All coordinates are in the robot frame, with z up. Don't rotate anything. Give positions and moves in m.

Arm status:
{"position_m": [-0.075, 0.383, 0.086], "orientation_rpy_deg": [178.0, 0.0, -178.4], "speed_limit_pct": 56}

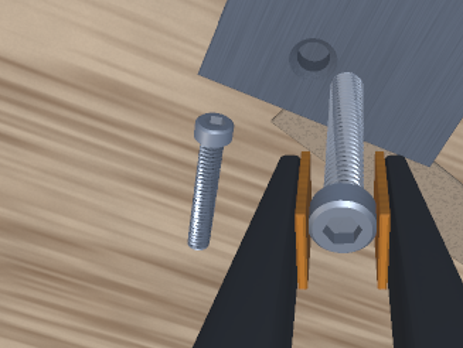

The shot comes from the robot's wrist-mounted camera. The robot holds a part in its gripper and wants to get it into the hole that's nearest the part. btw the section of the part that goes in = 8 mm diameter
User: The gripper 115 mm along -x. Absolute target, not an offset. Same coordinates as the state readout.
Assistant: [-0.190, 0.383, 0.086]

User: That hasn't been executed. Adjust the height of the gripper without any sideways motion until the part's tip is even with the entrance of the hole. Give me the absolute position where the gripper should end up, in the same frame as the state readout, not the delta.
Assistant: [-0.075, 0.383, 0.080]
